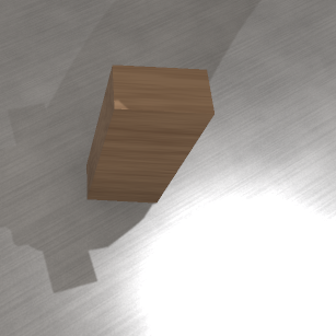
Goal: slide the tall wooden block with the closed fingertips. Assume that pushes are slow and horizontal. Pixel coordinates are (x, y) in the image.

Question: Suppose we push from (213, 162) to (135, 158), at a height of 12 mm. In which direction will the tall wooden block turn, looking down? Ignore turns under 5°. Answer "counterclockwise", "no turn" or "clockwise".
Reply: counterclockwise
